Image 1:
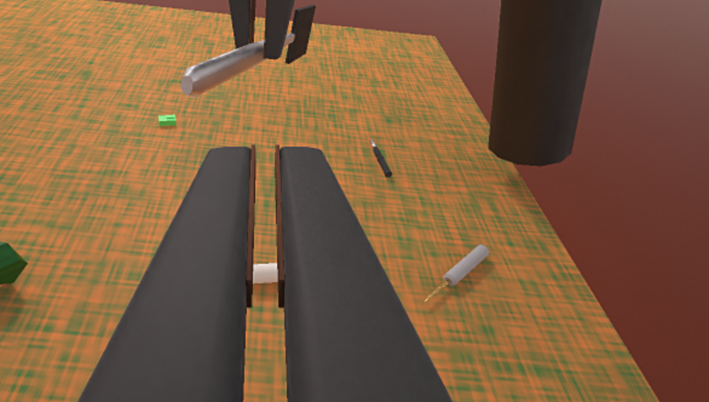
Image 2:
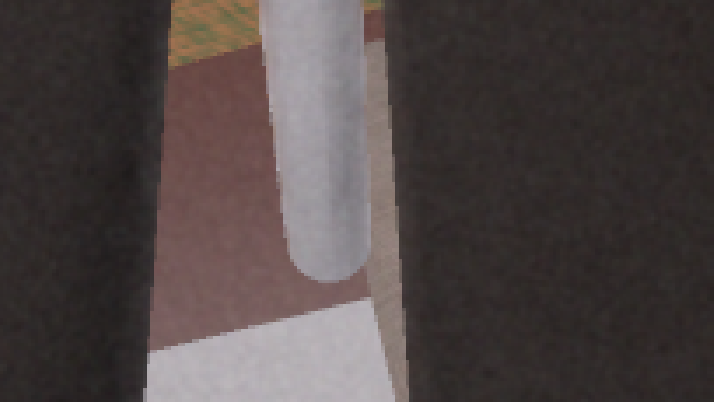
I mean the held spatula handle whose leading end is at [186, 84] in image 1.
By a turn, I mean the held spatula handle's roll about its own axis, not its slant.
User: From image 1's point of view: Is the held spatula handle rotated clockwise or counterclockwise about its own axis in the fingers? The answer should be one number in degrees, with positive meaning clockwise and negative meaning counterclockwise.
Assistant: 8
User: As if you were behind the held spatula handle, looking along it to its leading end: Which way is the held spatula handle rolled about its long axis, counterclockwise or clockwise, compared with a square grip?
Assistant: counterclockwise
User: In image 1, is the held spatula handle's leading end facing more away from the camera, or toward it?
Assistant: toward
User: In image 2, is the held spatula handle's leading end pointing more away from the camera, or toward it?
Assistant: away
